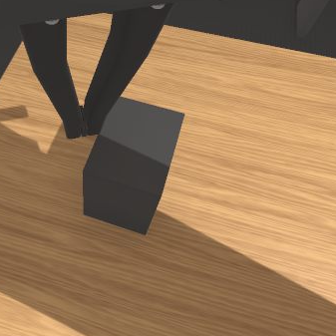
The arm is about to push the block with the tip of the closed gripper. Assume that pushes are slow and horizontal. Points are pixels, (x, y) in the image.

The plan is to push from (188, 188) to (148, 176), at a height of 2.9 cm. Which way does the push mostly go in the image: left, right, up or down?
left

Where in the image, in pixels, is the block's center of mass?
(130, 167)

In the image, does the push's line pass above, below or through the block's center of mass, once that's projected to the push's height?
Through it

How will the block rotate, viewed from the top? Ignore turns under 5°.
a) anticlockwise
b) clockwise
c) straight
c
